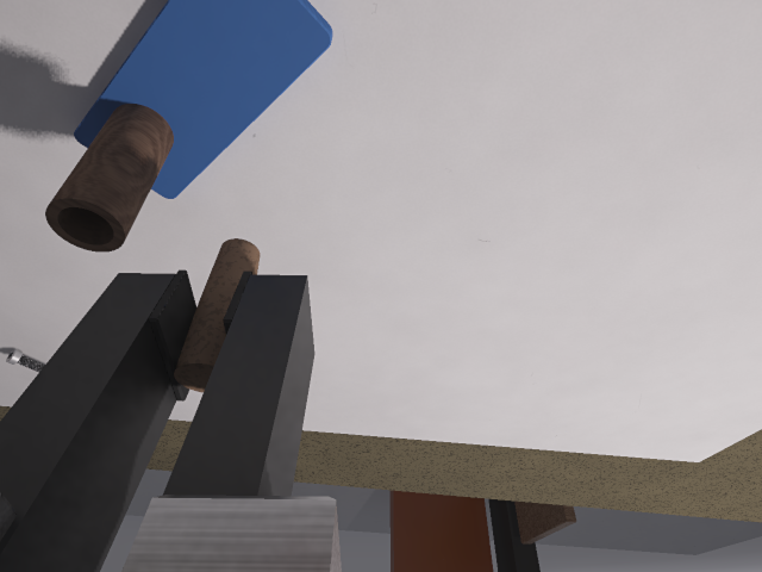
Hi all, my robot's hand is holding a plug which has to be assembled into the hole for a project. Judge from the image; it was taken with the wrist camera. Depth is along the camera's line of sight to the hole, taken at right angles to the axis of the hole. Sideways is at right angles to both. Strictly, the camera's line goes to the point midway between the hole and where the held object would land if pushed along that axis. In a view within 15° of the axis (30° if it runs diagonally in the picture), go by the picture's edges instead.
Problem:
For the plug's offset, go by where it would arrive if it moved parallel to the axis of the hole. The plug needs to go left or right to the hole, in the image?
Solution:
Left
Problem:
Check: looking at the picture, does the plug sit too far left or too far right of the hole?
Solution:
Too far right
